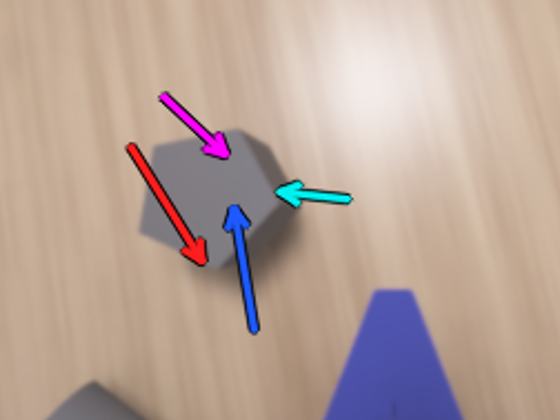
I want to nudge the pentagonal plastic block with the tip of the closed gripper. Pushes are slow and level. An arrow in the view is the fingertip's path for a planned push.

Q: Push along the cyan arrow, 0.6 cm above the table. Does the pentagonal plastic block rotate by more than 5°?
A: No
